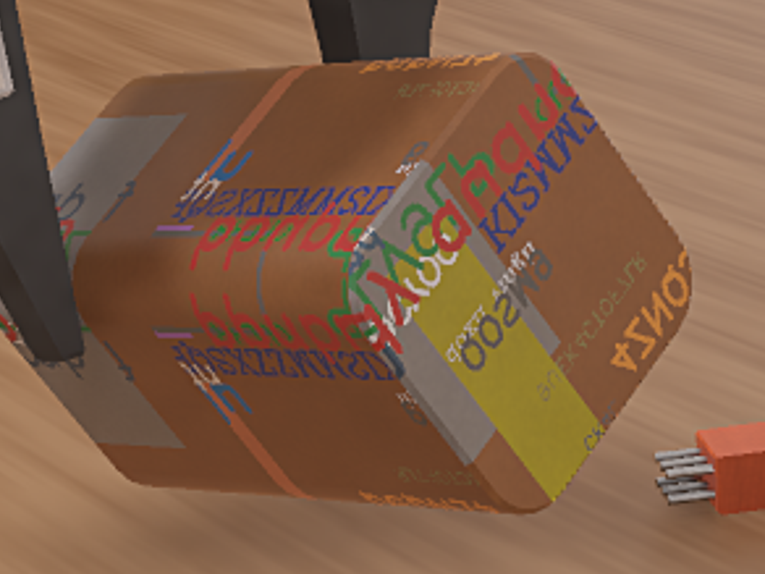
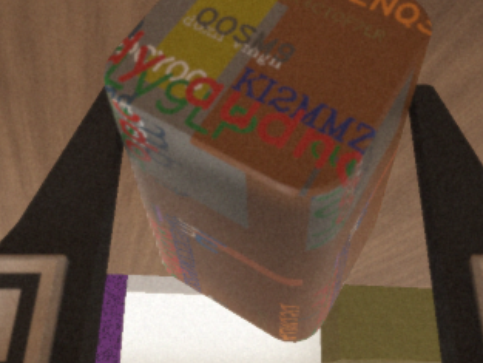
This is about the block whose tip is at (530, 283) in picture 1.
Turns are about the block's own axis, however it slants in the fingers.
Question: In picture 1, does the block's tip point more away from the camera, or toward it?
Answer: Toward
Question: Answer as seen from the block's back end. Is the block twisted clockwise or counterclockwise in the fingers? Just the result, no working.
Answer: Clockwise
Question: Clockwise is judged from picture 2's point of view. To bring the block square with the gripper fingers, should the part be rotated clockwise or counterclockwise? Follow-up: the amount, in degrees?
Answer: 31° counterclockwise
